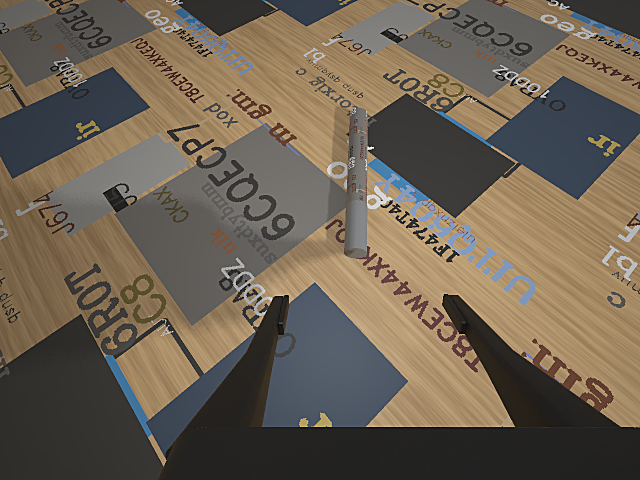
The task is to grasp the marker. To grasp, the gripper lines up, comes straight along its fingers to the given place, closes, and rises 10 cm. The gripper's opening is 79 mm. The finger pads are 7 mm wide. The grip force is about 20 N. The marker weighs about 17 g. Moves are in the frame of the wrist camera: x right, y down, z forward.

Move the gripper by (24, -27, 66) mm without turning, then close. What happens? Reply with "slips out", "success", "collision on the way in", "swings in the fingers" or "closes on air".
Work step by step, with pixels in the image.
Open fingertips: (331, 245) and (442, 244)
Their height above the table: 7 mm
Way in: clear.
The fingers overlap it by 11 mm from their tips.
Width at the pads: 16 mm
Once gripped, the pads press on it head-on.
Weight: about 17 g
Center of mass: (357, 175)
The pads can hold that.
Answer: success

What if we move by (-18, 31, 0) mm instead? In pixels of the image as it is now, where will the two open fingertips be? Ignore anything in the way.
(254, 359) and (407, 359)
